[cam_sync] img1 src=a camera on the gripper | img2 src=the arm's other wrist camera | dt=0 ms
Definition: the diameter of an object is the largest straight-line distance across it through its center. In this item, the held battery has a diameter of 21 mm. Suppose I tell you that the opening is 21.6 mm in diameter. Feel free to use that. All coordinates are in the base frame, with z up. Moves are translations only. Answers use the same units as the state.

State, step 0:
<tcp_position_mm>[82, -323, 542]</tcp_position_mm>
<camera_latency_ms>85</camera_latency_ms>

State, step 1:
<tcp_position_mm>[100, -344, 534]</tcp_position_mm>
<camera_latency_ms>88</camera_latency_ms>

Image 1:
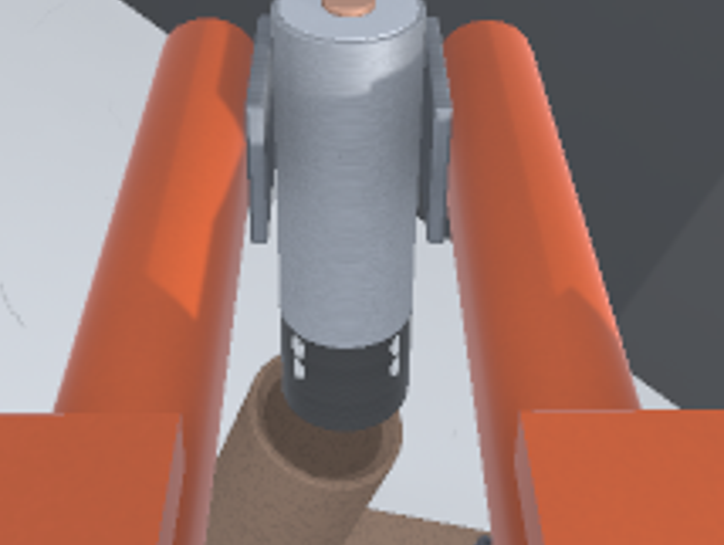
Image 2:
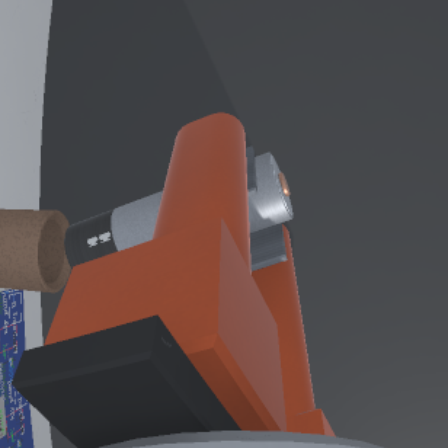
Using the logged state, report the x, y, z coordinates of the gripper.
[100, -344, 534]
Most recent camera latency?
88 ms
